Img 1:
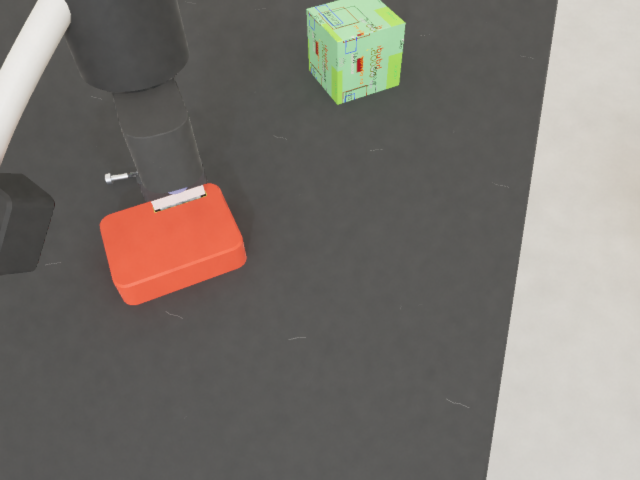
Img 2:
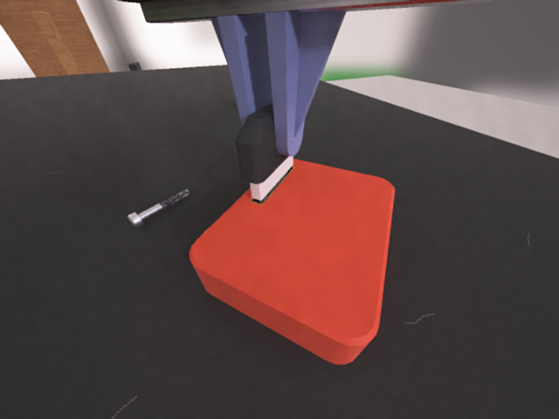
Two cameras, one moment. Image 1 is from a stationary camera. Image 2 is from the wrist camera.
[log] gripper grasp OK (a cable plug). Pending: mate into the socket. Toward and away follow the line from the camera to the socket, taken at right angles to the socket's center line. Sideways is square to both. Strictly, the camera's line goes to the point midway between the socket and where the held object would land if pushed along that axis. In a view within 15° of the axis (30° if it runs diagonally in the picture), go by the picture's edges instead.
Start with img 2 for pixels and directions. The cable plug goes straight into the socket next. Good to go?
Yes. It's lined up and straight, so slide it straight in.
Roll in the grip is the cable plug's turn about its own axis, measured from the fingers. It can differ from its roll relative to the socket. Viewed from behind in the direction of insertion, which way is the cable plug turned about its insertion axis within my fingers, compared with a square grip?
Anticlockwise
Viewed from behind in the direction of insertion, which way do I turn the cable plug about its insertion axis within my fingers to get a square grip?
Clockwise
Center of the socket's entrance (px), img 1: (180, 201)
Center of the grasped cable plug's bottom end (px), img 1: (179, 199)
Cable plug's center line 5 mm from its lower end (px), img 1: (177, 194)
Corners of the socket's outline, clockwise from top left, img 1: (153, 206), (204, 190), (206, 195), (155, 212)
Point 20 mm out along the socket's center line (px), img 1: (172, 179)
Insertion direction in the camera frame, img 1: [0.02, 0.63, 0.78]
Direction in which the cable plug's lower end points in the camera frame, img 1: [0.02, 0.63, 0.78]
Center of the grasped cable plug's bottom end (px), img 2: (274, 179)
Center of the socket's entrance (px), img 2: (274, 182)
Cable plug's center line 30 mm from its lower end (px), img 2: (272, 114)
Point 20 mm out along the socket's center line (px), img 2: (273, 142)
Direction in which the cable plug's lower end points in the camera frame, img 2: [0.02, 0.76, 0.65]
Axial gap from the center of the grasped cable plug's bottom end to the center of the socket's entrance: 0.0015 m
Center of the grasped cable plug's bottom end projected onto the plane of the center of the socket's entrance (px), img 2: (274, 182)
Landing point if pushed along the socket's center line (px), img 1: (179, 201)
